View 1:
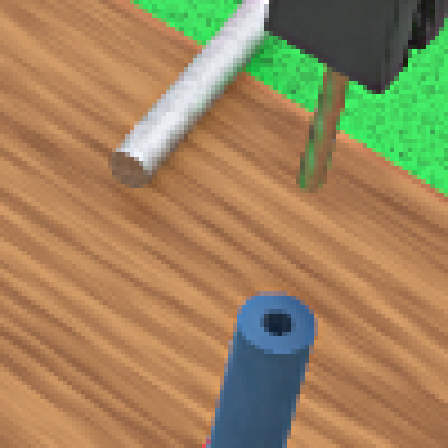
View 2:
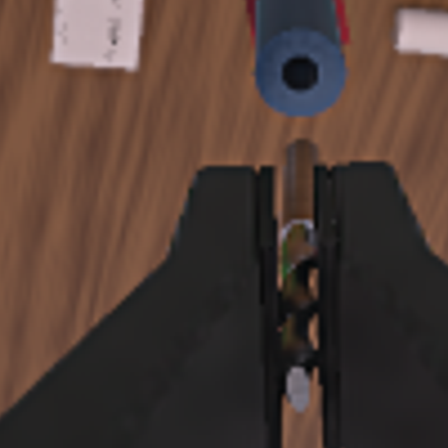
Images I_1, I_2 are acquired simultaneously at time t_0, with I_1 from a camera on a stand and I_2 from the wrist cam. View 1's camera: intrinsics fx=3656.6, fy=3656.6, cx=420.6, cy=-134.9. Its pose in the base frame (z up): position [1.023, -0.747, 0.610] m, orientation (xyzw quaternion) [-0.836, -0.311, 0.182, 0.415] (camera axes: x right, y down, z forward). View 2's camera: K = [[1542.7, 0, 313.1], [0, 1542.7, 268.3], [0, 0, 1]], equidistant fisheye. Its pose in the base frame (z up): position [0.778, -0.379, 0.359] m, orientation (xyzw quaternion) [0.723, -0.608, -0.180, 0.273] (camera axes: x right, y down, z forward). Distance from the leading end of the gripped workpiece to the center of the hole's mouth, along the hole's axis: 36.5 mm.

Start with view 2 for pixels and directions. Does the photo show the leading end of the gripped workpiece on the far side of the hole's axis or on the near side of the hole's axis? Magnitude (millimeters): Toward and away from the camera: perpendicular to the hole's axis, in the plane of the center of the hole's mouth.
far side, 0.7 mm

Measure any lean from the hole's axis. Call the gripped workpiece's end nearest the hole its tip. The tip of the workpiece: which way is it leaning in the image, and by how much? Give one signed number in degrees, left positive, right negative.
-2°

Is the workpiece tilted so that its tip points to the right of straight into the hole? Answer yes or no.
yes
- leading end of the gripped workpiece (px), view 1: x=309, y=183
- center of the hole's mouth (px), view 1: x=277, y=322
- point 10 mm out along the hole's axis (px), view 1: x=286, y=286
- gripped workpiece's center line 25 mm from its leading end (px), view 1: x=336, y=82
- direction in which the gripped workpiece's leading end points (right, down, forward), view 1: [-0.20, 0.75, 0.63]
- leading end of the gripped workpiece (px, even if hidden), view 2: x=302, y=154
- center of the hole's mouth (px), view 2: x=300, y=73
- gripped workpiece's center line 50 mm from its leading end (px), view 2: x=299, y=311
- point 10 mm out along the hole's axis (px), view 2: x=301, y=92
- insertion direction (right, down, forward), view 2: [-0.03, -0.40, 0.92]
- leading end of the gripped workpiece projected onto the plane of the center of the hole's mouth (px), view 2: x=297, y=77
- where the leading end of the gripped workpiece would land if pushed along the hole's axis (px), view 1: x=275, y=319

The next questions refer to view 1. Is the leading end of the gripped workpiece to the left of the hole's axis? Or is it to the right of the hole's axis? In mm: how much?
left, 0.4 mm
